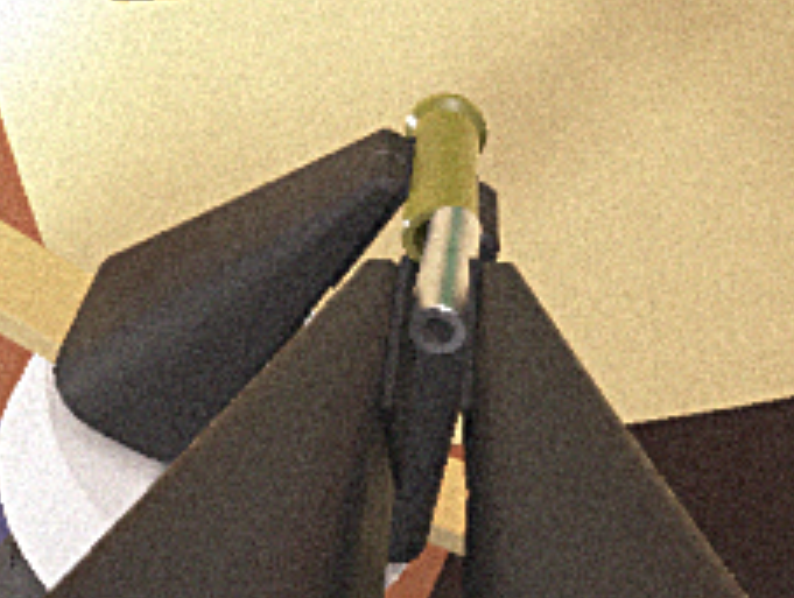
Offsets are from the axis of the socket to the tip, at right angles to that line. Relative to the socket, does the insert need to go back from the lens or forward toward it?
Back from the lens, 4 mm.
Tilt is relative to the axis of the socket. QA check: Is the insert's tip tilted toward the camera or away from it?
The tip is tilted 6° away from the camera.
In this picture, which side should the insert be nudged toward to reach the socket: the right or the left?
It should be nudged toward the left.
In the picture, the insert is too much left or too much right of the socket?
Too much right
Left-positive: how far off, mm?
-2 mm
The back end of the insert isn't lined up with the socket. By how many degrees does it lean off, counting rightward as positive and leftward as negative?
-4°
